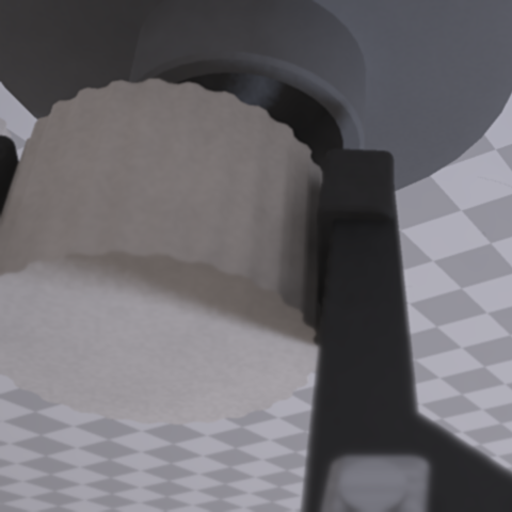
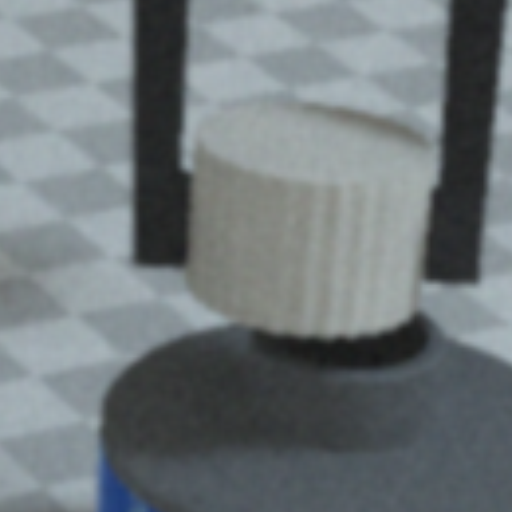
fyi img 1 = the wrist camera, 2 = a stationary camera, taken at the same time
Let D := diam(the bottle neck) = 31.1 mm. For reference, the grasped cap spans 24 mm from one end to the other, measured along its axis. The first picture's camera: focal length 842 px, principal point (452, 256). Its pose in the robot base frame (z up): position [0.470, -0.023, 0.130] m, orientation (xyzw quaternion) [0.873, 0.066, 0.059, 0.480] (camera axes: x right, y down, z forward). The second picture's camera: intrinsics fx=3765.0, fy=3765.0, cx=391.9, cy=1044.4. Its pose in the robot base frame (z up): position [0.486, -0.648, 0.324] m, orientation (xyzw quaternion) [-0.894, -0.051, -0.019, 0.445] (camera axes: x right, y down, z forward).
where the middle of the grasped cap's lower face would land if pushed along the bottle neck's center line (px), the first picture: (187, 146)
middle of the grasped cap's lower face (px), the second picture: (302, 291)
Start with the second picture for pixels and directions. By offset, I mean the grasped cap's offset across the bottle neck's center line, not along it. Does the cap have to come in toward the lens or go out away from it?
out
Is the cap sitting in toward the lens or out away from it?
in
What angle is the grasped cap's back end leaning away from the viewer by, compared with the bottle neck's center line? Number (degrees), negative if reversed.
5
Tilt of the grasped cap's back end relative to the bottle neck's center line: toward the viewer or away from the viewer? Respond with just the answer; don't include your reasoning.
away
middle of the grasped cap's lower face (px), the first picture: (180, 189)
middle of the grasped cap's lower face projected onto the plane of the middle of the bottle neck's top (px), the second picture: (299, 332)
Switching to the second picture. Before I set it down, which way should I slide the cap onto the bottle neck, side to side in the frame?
Right
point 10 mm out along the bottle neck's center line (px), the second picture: (353, 273)
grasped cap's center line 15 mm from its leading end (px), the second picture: (310, 198)
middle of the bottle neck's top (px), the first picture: (246, 141)
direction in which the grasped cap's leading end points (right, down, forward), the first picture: [-0.07, -0.80, 0.60]
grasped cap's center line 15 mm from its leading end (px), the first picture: (164, 285)
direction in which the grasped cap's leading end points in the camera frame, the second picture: [-0.10, 0.84, 0.53]
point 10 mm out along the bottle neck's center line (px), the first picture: (238, 203)
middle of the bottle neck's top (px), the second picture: (348, 332)
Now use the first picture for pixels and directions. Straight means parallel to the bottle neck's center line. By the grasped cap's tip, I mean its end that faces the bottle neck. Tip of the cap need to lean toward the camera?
Yes
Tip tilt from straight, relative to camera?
5° away from the camera.
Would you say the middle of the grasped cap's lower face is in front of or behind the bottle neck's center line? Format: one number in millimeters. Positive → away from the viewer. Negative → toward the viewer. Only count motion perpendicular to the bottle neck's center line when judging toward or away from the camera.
2.9
